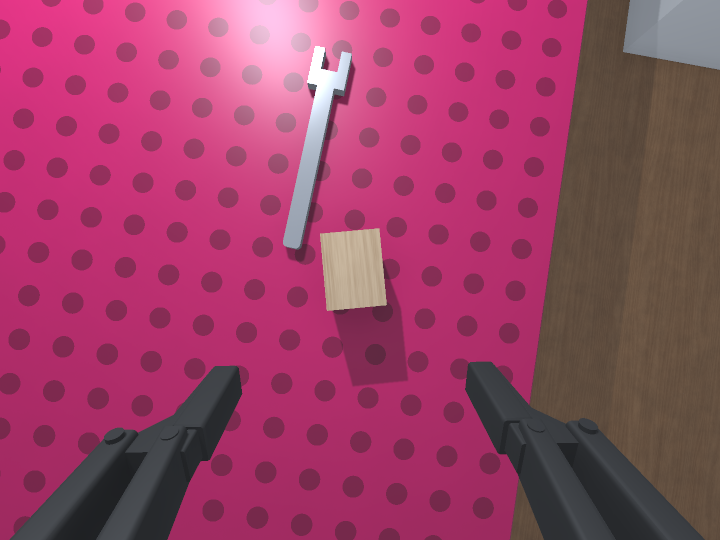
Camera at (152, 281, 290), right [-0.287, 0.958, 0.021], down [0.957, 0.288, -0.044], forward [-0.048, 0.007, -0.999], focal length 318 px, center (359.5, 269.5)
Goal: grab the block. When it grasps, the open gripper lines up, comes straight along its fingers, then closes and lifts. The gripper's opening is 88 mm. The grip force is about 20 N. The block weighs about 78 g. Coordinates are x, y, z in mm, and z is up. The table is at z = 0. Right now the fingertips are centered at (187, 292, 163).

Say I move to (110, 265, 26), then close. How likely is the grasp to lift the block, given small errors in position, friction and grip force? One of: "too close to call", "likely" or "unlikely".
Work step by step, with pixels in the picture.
Open fingertips: (297, 231) and (402, 230)
Their height above the table: 26 mm
Way in: clear.
The fingers overlap it by 27 mm from their tips.
Width at the pads: 45 mm
Once gripped, the pads press on it head-on.
Weight: about 78 g
Center of mass: (353, 270)
The pads can hold that.
Answer: likely
